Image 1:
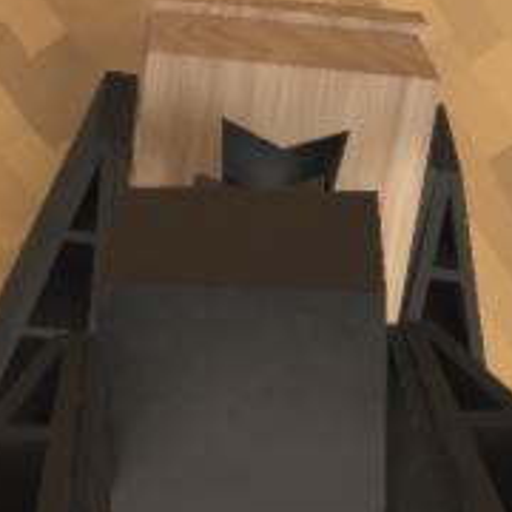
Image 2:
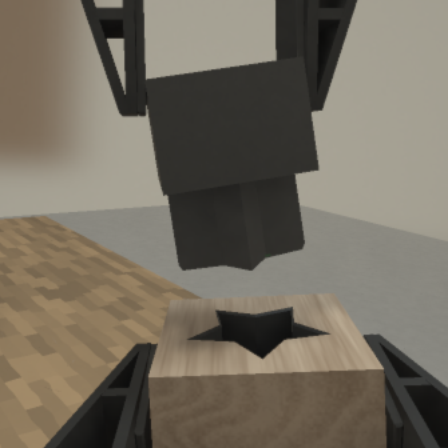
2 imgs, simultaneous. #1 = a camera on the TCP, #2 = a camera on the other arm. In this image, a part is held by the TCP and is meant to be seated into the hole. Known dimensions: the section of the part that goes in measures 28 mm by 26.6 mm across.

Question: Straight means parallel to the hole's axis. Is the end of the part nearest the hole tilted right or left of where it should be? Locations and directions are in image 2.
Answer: right
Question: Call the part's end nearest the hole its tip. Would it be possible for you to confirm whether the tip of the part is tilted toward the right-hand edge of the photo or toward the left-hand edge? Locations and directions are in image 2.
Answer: It is tilted toward the right-hand edge.
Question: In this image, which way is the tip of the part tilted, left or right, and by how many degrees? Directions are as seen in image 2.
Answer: Right, 5.6 degrees
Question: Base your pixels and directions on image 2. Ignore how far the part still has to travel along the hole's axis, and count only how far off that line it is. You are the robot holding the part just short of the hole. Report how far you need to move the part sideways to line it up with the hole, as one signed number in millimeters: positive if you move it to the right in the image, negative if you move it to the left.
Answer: +3 mm
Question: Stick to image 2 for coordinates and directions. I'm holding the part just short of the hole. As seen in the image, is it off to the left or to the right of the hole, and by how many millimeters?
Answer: To the left, 3 mm
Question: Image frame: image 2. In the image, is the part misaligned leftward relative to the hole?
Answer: Yes
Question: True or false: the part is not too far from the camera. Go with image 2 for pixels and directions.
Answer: False
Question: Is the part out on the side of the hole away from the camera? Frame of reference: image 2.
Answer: Yes
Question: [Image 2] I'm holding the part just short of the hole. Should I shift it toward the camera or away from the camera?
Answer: I should shift it toward the camera.
